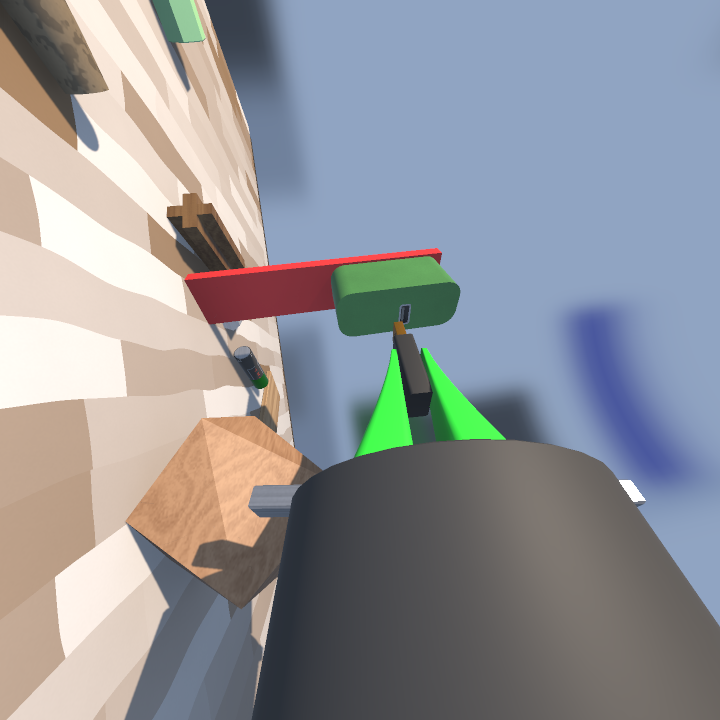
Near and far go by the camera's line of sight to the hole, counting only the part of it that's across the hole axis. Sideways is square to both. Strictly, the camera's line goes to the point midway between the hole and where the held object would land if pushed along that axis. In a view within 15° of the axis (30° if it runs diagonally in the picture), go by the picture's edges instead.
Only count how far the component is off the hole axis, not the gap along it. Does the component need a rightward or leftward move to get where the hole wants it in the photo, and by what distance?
Rightward, 7 mm
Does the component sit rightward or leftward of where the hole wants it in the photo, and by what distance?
Leftward, 7 mm
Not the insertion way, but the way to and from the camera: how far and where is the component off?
14 mm too close to the camera
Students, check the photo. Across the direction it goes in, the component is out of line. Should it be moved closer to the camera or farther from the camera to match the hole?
Farther
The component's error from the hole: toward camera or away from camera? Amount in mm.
Toward camera, 14 mm.
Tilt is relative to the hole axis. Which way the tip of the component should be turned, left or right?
It should be turned to the left.
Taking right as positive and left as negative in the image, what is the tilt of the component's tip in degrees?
5°
